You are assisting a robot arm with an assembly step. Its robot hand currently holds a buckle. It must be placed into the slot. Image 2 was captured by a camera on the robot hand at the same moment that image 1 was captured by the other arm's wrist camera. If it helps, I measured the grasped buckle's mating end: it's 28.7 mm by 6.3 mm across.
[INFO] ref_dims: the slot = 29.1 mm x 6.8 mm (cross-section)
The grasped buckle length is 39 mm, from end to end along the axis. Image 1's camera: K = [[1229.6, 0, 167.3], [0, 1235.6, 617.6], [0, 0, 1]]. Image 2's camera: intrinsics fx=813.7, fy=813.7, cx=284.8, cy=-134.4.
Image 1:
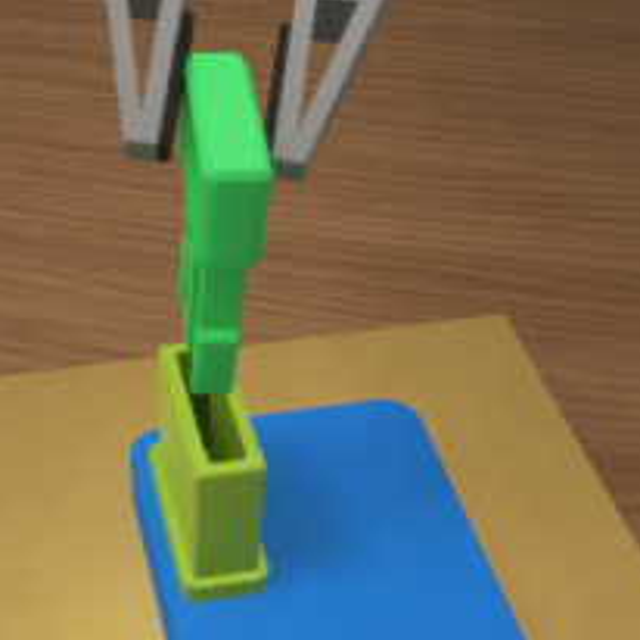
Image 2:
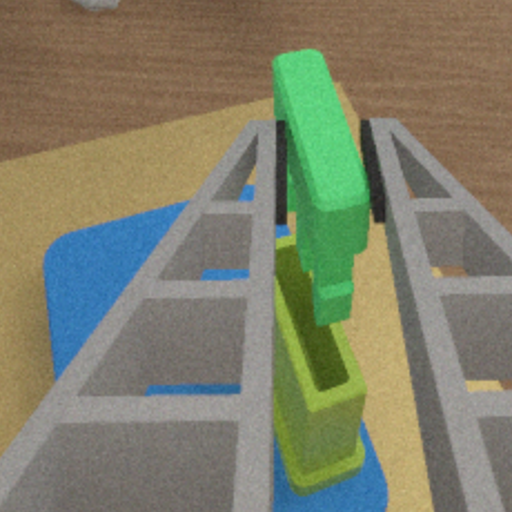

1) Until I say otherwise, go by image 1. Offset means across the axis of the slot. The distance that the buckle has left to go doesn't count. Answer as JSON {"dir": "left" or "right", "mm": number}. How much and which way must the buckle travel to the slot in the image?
{"dir": "right", "mm": 1}
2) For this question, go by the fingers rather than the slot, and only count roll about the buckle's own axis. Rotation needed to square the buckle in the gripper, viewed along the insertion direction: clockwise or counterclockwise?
Clockwise
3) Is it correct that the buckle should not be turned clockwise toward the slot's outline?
Yes
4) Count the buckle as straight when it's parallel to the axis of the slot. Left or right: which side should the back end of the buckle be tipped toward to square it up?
Left
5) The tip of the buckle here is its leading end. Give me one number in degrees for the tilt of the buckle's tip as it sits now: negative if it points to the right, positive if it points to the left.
+3°
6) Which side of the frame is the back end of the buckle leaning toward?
Right
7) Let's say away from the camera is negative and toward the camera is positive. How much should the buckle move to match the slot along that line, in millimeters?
-2 mm
